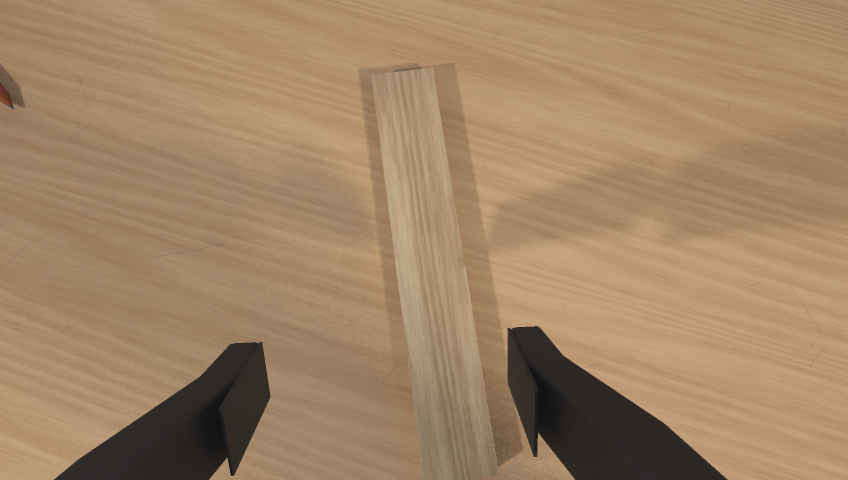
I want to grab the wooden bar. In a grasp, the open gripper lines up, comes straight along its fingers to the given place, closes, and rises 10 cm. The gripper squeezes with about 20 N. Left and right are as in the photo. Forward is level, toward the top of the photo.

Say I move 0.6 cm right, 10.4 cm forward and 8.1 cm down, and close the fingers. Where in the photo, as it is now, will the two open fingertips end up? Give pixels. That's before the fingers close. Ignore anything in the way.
[340, 164] and [483, 157]

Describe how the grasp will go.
It's held firmly, and lifts cleanly.
